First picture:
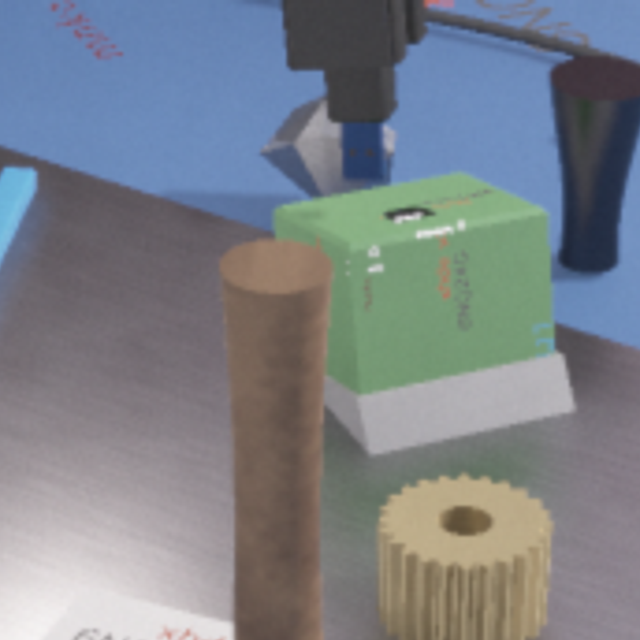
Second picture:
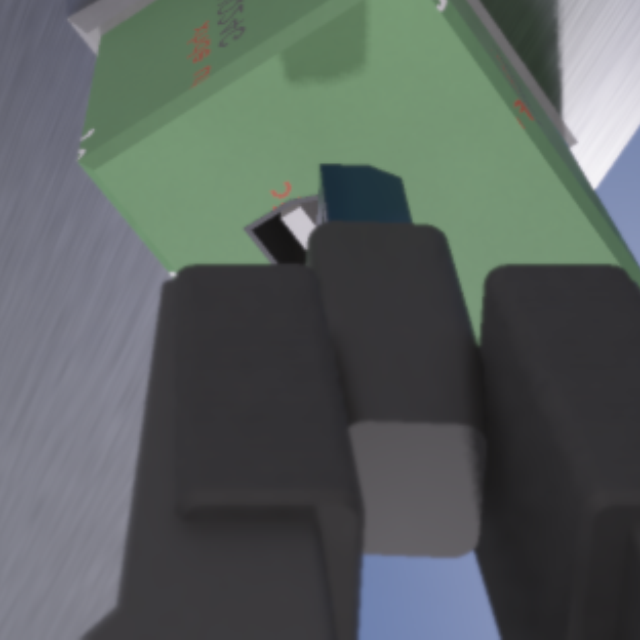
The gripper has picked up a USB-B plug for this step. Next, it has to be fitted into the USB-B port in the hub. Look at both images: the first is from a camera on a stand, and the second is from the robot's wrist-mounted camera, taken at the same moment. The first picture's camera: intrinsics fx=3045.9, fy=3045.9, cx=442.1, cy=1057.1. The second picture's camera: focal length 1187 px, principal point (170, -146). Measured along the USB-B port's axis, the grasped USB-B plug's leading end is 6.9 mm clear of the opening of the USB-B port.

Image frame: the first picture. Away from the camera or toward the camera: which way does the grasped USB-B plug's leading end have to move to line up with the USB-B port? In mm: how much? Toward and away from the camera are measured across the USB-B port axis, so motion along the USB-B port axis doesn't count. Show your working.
The first picture: tip at (366, 175), USB-B port at (407, 213)
The second picture: tip at (358, 202), USB-B port at (310, 241)
Let g be the gap along the axis, d the offset away from the first picture's camera, and s the offset to the right in the first picture
s ≈ -7.7 mm
In the first picture it looks 7.9 mm out along the axis: 0.97 g + 0.25 d = 7.9
In the second picture it looks 4.8 mm across the axis (right is positive): 1.0 d + 0.05 s = 4.8
Solving: g = 6.8 mm, d = 5.2 mm
Answer: Toward, 5.2 mm
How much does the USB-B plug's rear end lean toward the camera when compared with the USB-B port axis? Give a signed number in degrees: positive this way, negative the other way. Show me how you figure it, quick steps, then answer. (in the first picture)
If it were straight, the USB-B plug would be seen about 76° from end-on
It's seen about 74° from end-on
Its rear end leans 76 - 74 = 2° toward the camera, so its tip points away from the camera
Answer: +2
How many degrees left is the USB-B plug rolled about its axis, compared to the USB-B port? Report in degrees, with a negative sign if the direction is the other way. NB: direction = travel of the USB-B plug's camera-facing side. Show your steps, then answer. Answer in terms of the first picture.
Across its tip, its midline runs from (347, 175) to (386, 175)
Matched to the USB-B port, that would run from (348, 179) to (384, 172)
So it's rolled about 36° left
Answer: +36
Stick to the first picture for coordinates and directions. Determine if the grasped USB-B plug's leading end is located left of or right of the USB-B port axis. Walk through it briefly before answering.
Tip at (366, 175), USB-B port at (407, 213)
Gap along the axis ≈ 6.9 mm
Pushed straight in, it lands at (369, 210)
Its miss has a component of 38.2 px left
Scale that way ≈ 4.96 px/mm
Offset = 38.2 / 4.96 = 7.7 mm
Answer: Left
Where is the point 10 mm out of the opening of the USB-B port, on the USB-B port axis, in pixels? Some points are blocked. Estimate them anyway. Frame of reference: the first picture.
(404, 163)
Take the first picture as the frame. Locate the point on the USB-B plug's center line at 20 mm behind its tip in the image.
(359, 74)
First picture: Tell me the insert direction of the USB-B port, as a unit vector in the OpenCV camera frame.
[0.07, 0.86, 0.50]
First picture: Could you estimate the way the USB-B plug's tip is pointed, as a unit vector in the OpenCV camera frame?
[0.05, 0.85, 0.53]
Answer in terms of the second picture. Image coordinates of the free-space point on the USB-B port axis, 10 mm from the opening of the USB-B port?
(320, 306)
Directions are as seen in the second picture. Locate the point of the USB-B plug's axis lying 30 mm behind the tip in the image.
(405, 463)
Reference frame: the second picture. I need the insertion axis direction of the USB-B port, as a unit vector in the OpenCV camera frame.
[0.02, -0.27, 0.96]
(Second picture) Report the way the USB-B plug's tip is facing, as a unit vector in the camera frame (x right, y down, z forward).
[0.05, -0.29, 0.96]
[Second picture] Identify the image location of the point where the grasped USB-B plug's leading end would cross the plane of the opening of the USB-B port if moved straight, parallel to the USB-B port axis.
(349, 162)
